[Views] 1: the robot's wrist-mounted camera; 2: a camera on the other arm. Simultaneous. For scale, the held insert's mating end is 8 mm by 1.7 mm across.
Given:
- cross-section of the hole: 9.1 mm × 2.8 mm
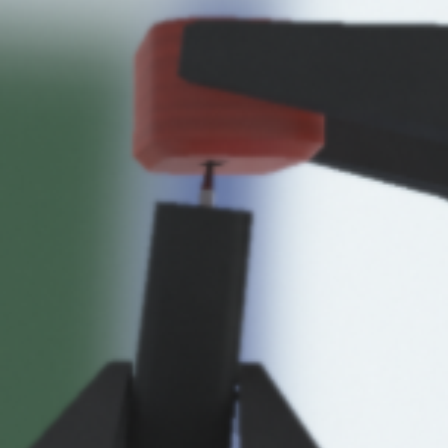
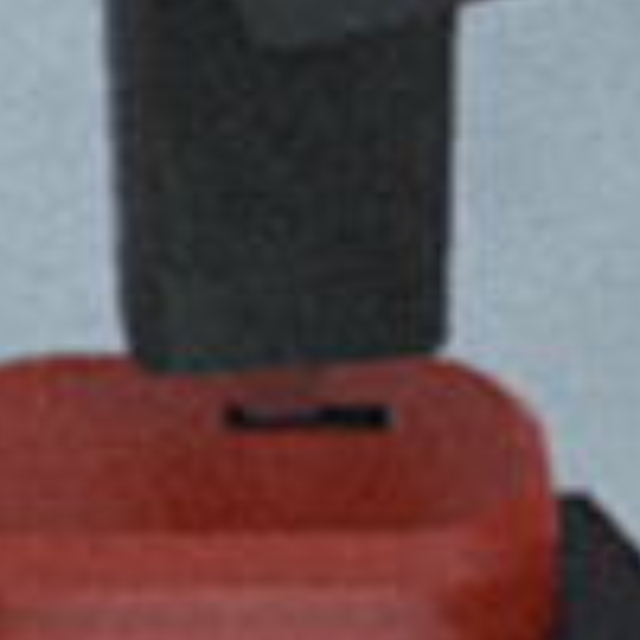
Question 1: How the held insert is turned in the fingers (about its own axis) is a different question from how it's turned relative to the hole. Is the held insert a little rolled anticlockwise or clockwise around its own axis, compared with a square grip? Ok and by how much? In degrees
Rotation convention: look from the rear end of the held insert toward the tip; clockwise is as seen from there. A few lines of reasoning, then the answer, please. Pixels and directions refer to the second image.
Across its tip, its midline runs from (251, 415) to (310, 410)
Square in the fingers, that would run from (251, 415) to (310, 410)
So it's rolled about 0°
Answer: 0 degrees
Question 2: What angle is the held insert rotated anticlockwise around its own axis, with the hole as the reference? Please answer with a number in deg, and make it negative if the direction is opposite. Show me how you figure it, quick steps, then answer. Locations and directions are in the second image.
Across its tip, its midline runs from (251, 415) to (310, 410)
Matched to the hole, that would run from (250, 413) to (311, 413)
So it's rolled about 10° anticlockwise
Answer: 10
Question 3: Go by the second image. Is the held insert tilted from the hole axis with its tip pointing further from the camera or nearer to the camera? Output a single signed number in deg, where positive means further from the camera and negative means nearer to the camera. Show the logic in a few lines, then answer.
If it were straight, the held insert would be seen about 58° from end-on
It's seen about 64° from end-on
Its rear end leans 64 - 58 = 6° further from the camera, so its tip points nearer to the camera
Answer: -6
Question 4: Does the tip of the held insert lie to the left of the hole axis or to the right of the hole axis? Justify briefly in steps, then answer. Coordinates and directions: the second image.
Tip at (281, 413), hole at (308, 417)
Gap along the axis ≈ 0.2 mm
Pushed straight in, it lands at (281, 416)
Its miss has a component of 27.6 px to the left
Scale that way ≈ 18.34 px/mm
Offset = 27.6 / 18.34 = 1.5 mm
Answer: left
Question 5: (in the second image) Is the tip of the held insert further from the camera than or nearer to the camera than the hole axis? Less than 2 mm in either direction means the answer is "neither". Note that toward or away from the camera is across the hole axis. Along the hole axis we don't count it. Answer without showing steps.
neither
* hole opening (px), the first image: (213, 163)
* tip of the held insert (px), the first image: (210, 166)
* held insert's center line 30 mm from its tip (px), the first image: (184, 404)
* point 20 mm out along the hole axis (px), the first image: (211, 324)
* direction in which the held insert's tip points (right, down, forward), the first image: [0.11, -0.99, 0.09]
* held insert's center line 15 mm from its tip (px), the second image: (278, 154)
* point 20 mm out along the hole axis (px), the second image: (306, 83)
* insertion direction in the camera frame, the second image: [0.00, 0.93, 0.36]
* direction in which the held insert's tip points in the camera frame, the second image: [0.00, 0.96, 0.27]
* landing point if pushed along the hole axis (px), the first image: (210, 164)
